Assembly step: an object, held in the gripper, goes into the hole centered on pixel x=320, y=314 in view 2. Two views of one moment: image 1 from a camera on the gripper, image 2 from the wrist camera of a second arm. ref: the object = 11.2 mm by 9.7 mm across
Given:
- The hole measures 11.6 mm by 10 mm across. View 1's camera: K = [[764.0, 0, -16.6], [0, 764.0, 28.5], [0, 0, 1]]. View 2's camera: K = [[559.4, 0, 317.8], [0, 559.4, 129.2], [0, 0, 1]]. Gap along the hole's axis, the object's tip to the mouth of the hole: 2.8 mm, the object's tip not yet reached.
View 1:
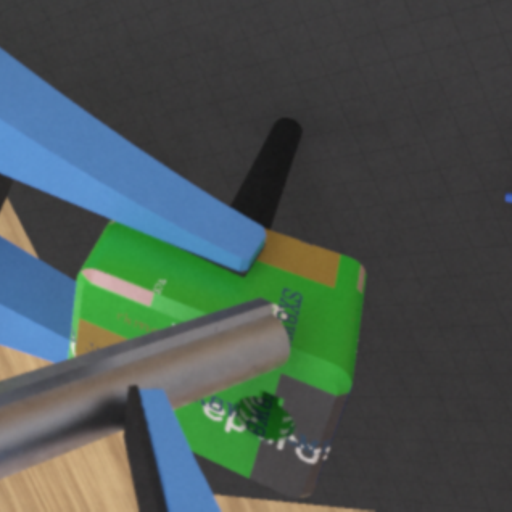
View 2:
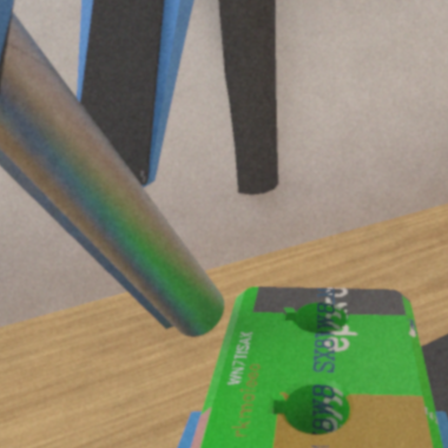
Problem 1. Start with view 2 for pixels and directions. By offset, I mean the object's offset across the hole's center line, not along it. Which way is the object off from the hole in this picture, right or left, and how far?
Left, 22.2 mm
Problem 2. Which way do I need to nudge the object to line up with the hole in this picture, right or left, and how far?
Right, 22.2 mm
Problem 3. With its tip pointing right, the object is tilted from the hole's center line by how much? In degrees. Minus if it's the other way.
15
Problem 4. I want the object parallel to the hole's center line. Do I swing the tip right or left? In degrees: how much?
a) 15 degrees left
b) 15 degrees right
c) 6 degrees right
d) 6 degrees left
a
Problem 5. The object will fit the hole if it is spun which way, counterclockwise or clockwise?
clockwise
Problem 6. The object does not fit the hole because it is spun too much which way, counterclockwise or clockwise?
counterclockwise
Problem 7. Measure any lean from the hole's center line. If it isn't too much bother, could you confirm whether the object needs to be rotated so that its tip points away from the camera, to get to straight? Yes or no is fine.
No
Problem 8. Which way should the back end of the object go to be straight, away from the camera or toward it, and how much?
Away from the camera, 31 degrees.
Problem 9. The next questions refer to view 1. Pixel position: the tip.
[264, 337]
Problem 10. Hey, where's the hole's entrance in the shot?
[263, 421]
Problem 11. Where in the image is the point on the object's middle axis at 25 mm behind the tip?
[151, 378]
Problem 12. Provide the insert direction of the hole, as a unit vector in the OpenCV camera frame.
[0.48, -0.39, 0.79]
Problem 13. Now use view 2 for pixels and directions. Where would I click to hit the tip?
[198, 310]
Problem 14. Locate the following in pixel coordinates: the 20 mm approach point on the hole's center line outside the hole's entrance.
[321, 217]
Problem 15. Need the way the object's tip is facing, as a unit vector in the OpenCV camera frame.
[0.19, 0.65, 0.73]
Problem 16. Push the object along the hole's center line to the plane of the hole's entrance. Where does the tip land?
[199, 323]
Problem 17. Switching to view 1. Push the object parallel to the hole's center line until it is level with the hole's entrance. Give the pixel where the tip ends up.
[267, 325]
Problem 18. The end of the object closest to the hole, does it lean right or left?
It leans right.
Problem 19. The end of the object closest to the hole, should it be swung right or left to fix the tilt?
It should be swung left.
